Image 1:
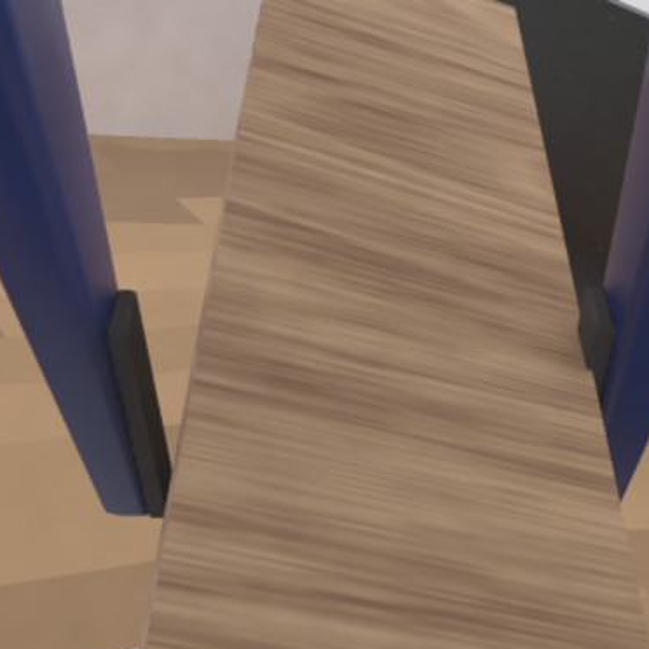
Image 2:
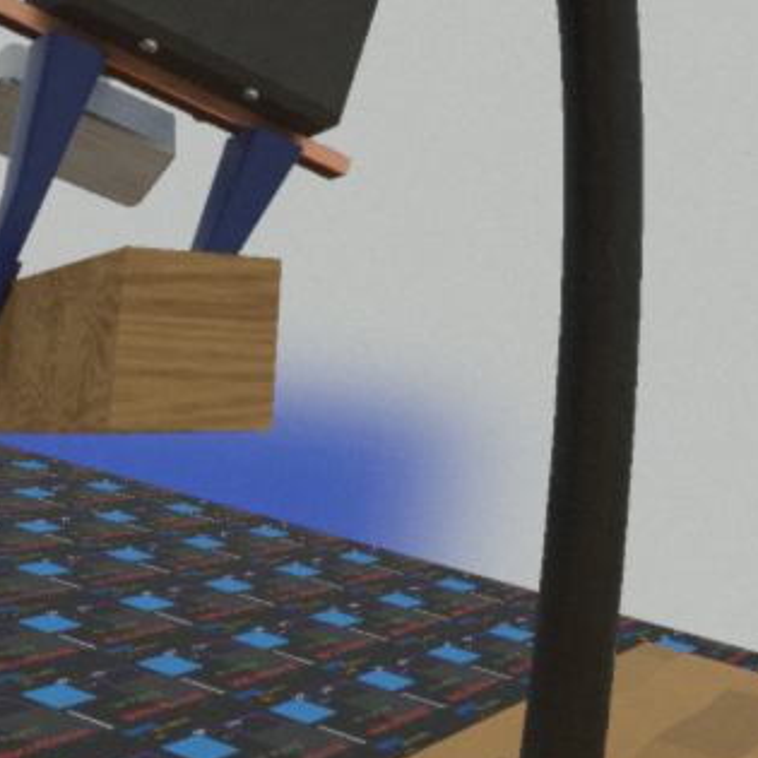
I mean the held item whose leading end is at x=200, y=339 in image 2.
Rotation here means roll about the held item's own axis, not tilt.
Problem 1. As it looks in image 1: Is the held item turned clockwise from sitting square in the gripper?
Yes

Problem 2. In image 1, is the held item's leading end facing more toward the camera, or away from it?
Away

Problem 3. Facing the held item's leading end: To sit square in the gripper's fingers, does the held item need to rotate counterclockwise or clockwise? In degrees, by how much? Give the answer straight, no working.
Clockwise, 17 deg
